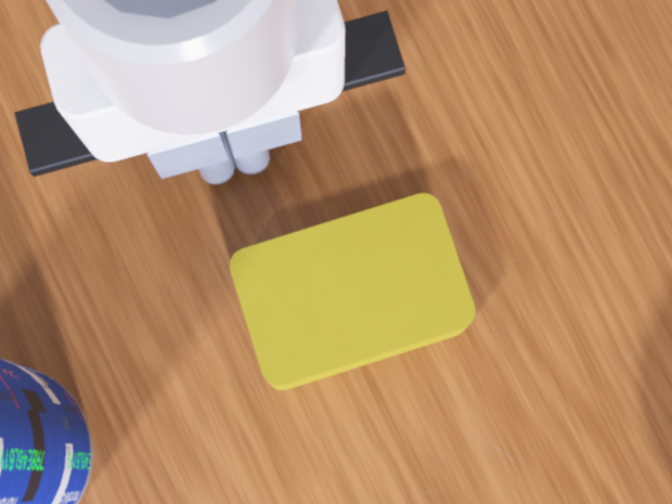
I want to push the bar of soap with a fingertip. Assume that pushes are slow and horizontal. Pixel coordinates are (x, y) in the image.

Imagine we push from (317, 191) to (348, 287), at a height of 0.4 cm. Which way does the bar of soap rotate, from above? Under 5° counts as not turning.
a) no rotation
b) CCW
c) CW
a
